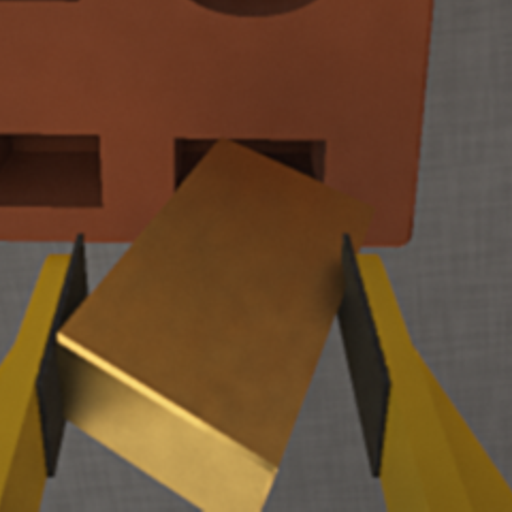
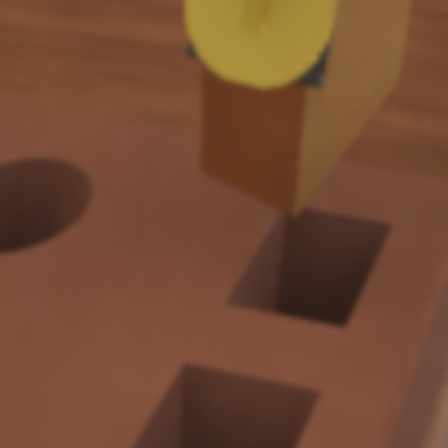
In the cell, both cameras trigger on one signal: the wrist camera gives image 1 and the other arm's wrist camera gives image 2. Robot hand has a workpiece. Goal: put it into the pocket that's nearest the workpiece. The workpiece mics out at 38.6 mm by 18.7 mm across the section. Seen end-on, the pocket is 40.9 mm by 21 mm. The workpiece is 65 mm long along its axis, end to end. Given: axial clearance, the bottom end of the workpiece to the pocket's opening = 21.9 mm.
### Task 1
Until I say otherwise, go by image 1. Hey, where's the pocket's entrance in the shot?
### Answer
(249, 174)
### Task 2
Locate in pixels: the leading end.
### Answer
(286, 199)
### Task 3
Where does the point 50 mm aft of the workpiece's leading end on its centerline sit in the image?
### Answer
(192, 363)
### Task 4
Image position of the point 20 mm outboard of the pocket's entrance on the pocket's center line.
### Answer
(251, 216)
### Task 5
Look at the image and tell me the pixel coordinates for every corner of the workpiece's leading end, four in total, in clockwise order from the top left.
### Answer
(224, 138), (372, 207), (350, 262), (210, 192)
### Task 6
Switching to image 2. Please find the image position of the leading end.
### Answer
(302, 127)
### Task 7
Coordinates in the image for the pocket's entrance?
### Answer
(313, 262)
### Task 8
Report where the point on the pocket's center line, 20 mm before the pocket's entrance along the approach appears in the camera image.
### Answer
(323, 160)
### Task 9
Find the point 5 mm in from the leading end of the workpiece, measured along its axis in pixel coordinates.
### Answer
(304, 108)
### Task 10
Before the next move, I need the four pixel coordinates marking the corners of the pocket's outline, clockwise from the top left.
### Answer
(285, 204), (392, 224), (345, 328), (224, 304)
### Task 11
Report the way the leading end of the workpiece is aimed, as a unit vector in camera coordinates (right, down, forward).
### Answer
[-0.10, 0.64, 0.76]
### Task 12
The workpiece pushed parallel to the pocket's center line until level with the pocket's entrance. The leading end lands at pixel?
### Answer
(292, 235)
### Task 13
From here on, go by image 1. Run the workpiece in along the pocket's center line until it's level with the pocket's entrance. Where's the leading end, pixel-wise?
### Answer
(280, 154)
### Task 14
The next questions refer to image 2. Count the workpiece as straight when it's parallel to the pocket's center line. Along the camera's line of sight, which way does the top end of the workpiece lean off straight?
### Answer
Toward the camera
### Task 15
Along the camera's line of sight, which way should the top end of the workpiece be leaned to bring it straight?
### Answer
Away from the camera
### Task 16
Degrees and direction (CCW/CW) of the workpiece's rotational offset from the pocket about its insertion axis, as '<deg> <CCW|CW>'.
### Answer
14 CW
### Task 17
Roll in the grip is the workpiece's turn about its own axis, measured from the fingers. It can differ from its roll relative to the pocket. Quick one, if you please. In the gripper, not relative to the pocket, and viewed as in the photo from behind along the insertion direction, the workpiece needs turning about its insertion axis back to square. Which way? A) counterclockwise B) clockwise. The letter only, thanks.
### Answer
A
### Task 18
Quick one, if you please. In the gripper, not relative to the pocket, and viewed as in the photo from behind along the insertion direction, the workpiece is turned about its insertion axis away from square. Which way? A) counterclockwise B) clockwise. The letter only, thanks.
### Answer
B
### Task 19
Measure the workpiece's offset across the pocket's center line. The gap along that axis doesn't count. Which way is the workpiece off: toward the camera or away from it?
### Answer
Away from the camera, 9.3 mm.
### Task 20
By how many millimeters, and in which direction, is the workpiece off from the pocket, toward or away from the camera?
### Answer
9.3 mm away from the camera
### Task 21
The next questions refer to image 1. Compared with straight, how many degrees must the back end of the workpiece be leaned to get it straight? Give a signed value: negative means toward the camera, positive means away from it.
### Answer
-3°
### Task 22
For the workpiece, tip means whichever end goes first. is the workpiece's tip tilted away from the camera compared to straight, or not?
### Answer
no
